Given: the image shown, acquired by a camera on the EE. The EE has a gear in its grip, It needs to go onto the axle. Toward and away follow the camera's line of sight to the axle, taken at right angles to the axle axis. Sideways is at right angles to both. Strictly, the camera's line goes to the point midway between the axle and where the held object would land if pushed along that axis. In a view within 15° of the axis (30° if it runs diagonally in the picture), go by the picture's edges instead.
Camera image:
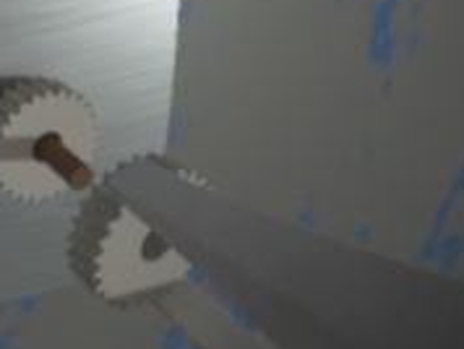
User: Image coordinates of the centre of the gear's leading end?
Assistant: (127, 221)

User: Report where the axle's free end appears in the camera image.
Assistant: (82, 178)

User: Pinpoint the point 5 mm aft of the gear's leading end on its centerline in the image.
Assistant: (144, 232)

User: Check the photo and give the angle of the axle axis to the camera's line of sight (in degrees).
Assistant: 40

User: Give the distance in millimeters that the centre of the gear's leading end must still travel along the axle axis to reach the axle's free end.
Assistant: 18.4 mm

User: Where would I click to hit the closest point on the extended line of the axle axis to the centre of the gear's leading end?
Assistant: (129, 221)

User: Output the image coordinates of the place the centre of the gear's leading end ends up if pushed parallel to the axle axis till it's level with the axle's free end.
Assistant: (80, 178)

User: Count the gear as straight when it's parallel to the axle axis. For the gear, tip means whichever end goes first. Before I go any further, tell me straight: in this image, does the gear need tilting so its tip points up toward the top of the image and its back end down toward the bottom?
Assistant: Yes

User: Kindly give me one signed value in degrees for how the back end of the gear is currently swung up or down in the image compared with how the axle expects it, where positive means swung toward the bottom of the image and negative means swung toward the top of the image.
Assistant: -5°

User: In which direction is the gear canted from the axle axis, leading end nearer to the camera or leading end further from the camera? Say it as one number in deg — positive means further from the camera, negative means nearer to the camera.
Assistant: -2
